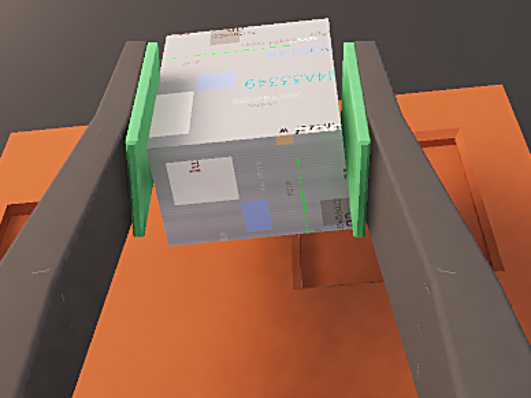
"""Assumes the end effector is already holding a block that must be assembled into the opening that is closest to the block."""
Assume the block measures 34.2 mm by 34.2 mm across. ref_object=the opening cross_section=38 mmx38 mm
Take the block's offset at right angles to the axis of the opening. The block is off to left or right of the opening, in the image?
Left

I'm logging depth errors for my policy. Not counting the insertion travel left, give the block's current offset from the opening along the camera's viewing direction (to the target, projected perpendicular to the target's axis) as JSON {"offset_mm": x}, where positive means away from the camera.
{"offset_mm": -6.3}

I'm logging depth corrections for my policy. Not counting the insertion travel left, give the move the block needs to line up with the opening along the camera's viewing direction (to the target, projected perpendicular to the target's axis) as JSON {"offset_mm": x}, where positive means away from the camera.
{"offset_mm": 6.3}
